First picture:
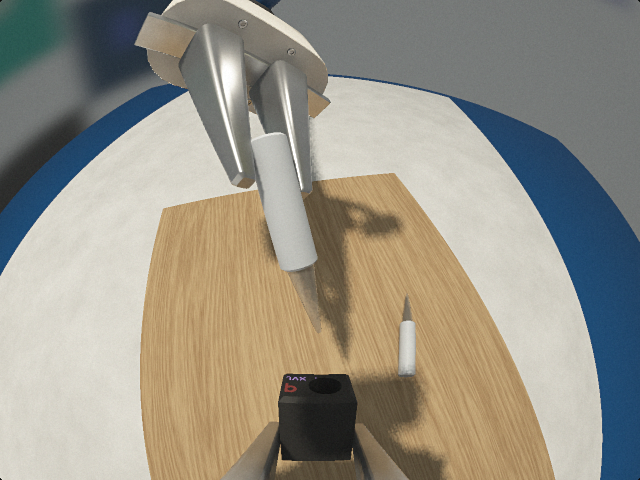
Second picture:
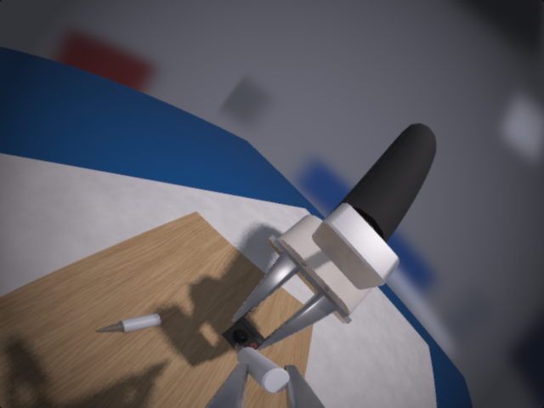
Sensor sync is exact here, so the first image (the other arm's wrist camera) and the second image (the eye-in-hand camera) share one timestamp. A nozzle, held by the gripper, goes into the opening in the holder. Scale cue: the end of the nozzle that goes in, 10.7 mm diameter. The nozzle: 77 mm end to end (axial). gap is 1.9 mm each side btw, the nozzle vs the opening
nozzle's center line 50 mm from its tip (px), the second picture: [257, 365]
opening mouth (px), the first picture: [325, 385]
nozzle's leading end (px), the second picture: [235, 346]
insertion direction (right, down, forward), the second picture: [-0.03, 0.45, 0.89]
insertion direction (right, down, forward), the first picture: [-0.02, 1.00, -0.05]
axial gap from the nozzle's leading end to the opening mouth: 24 mm
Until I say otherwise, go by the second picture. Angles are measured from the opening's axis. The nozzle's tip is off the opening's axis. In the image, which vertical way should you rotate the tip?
Down
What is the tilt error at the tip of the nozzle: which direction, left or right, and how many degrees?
Left, 22°
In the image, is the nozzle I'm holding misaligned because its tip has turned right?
No
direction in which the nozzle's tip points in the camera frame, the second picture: [-0.39, 0.38, 0.84]
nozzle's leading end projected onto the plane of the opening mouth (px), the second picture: [239, 341]
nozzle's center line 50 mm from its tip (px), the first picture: [285, 212]
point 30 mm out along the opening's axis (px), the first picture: [327, 320]
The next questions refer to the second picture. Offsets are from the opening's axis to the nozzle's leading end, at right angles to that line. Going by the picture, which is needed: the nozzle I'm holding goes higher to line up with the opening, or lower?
higher
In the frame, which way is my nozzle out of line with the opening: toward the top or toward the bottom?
bottom
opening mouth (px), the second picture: [239, 336]
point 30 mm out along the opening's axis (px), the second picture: [235, 342]
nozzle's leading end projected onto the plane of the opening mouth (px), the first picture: [317, 382]
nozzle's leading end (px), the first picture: [319, 331]
